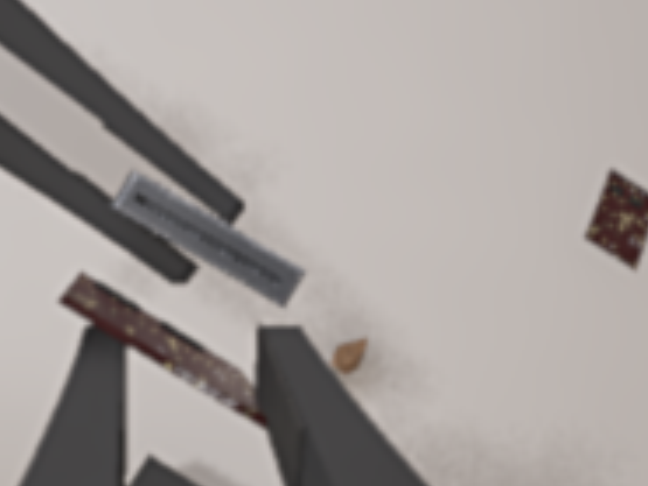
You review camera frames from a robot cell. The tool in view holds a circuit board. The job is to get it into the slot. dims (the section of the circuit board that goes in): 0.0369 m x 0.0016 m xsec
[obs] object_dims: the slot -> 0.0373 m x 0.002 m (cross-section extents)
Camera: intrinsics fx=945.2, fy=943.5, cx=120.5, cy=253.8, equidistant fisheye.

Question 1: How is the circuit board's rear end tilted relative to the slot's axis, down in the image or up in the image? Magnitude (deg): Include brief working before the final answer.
Leading end at (160, 323)
50 mm back along its center line: (171, 364)
If it were straight, that would be at (129, 361)
The difference has a component of 2.4 px down in the image
At about 6.92 px/mm, that's 2.4 / 6.92 = 0.3 mm
Its rear end leans asin(0.3 / 50) = 0° that way
Final answer: 0°
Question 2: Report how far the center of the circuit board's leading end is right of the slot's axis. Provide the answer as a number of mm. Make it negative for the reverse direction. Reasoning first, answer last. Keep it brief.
Leading end at (160, 323), slot at (208, 238)
Gap along the axis ≈ 25.4 mm
Pushed straight in, it lands at (170, 311)
Its miss has a component of 37.8 px left
Scale that way ≈ 4.52 px/mm
Offset = 37.8 / 4.52 = 8.4 mm
Final answer: -8.4
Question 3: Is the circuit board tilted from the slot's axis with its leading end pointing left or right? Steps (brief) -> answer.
Leading end at (160, 323)
50 mm back along its center line: (171, 364)
If it were straight, that would be at (129, 361)
The difference has a component of 42.0 px right
At about 6.99 px/mm, that's 42.0 / 6.99 = 6.0 mm
Its rear end leans asin(6.0 / 50) = 7° that way, so its leading end points left
Final answer: Left
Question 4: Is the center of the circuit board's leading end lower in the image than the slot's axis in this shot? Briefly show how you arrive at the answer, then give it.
Leading end at (160, 323), slot at (208, 238)
Gap along the axis ≈ 25.4 mm
Pushed straight in, it lands at (170, 311)
Its miss has a component of 73.1 px down in the image
Scale that way ≈ 4.52 px/mm
Offset = 73.1 / 4.52 = 16.2 mm
Final answer: Yes
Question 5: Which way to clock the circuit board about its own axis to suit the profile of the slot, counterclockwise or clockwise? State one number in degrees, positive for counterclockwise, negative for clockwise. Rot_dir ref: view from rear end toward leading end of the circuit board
+2
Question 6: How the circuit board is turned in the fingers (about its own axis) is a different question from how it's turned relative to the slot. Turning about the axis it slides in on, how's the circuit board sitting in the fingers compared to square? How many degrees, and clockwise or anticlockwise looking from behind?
32 degrees clockwise
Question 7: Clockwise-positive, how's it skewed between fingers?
+32°
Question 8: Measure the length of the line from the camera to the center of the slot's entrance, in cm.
20.8 cm
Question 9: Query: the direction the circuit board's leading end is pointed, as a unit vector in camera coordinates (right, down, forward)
[0.01, -0.04, 1.00]
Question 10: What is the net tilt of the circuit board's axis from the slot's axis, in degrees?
7°
